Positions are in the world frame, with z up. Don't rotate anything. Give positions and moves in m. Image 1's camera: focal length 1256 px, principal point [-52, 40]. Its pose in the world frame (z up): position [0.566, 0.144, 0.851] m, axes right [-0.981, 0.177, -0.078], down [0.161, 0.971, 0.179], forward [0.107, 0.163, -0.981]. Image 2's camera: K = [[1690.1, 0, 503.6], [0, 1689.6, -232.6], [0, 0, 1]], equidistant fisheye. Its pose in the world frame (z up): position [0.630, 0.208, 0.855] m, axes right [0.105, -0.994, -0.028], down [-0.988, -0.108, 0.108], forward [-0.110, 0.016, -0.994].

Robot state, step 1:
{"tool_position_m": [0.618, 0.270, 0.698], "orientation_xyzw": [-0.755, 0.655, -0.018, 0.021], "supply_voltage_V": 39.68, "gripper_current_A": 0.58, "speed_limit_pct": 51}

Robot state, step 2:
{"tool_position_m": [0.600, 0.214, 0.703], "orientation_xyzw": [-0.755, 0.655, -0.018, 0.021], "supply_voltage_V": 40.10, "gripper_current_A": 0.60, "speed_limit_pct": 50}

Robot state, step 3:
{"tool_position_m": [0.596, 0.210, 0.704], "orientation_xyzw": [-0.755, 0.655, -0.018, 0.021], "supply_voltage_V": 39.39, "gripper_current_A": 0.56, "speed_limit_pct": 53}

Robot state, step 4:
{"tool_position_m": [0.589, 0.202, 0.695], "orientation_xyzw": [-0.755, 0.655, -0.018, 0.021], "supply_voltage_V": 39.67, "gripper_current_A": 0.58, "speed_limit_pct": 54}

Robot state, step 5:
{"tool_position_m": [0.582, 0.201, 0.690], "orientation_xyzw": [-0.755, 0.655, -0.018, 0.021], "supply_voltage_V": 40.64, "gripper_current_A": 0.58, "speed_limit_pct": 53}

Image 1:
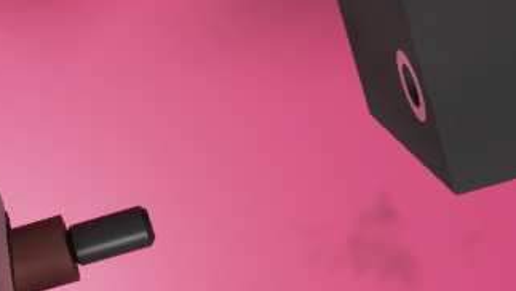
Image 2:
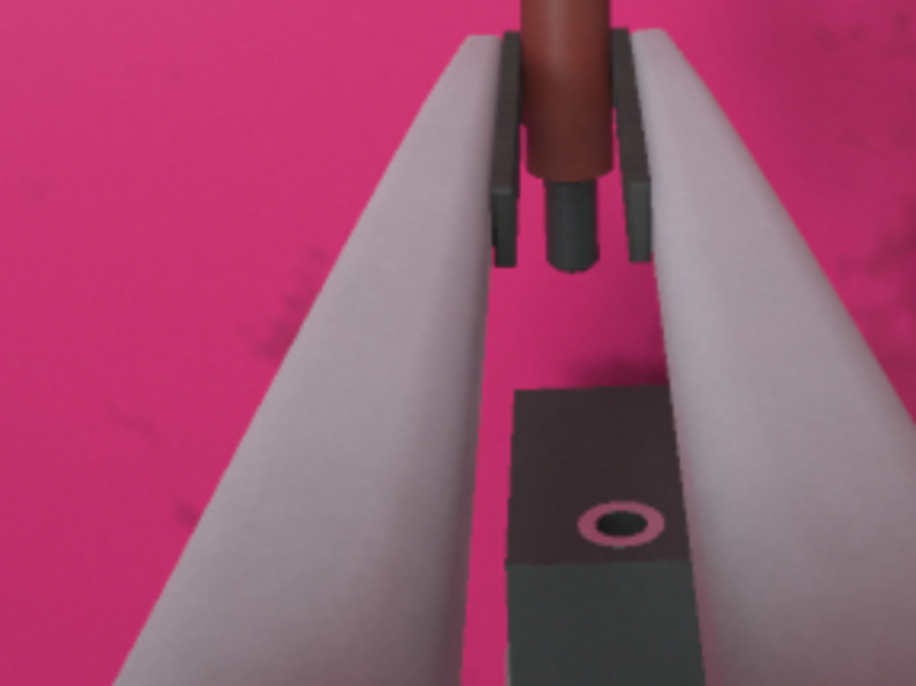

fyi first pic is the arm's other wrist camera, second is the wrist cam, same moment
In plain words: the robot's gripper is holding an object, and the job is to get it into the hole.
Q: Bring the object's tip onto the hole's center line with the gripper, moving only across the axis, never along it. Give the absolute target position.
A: [0.583, 0.196, 0.679]

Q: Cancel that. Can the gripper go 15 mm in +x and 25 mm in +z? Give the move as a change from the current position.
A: [0.015, 0.000, 0.025]

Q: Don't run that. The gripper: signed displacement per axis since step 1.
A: [-0.036, -0.069, -0.008]
